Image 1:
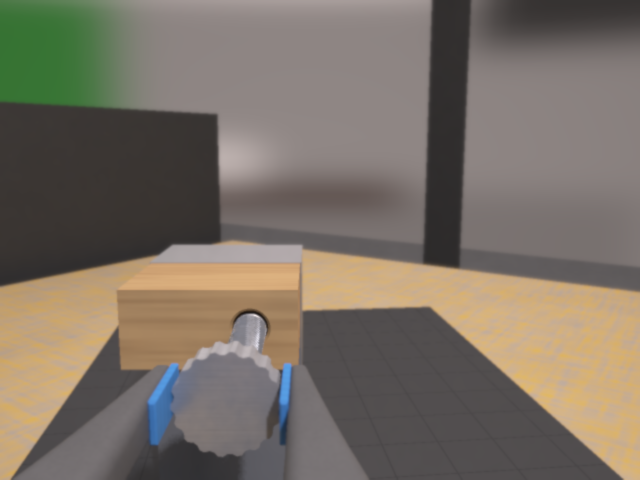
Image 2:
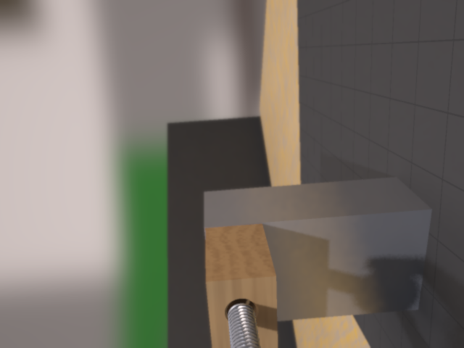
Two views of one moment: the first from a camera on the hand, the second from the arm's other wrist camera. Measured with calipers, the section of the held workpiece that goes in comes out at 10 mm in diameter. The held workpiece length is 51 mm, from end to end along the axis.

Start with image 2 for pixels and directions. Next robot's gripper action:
It's lined up and straight, so slide it straight in.
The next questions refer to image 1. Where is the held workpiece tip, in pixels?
(250, 329)
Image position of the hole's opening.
(249, 328)
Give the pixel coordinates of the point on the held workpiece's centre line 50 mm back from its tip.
(227, 402)
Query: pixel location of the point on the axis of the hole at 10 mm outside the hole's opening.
(246, 339)
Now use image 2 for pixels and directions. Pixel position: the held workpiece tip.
(241, 313)
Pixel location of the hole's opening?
(241, 312)
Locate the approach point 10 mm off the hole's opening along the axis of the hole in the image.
(244, 331)
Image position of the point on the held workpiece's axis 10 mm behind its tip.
(243, 333)
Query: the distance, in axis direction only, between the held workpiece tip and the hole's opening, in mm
1.1 mm
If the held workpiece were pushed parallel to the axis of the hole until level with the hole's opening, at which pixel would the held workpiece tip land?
(241, 311)
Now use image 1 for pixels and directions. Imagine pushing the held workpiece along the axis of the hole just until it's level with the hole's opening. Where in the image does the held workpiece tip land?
(250, 327)
